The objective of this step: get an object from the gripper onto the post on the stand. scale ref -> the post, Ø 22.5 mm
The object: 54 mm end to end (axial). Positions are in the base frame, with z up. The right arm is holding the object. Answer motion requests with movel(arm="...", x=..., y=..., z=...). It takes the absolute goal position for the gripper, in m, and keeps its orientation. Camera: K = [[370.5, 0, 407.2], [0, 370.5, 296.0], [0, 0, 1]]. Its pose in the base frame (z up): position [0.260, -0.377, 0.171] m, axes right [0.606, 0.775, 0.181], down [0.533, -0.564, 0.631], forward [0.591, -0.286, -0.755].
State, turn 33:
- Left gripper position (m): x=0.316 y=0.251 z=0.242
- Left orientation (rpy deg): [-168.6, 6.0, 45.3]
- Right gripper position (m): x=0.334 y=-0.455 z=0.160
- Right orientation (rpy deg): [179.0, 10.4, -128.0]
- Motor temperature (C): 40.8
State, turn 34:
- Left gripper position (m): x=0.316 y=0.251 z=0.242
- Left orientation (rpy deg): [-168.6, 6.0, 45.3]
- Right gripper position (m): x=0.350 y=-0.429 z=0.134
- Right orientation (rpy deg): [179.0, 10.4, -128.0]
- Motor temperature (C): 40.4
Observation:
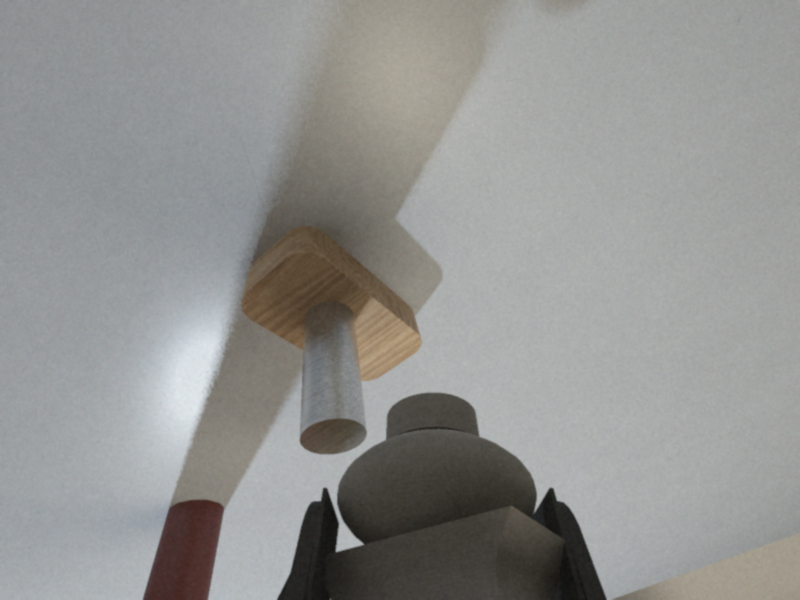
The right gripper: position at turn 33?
x=0.334 y=-0.455 z=0.160
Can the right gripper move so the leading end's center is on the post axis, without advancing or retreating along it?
movel(arm="right", x=0.342, y=-0.463, z=0.134)
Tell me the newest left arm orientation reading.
[-168.6, 6.0, 45.3]
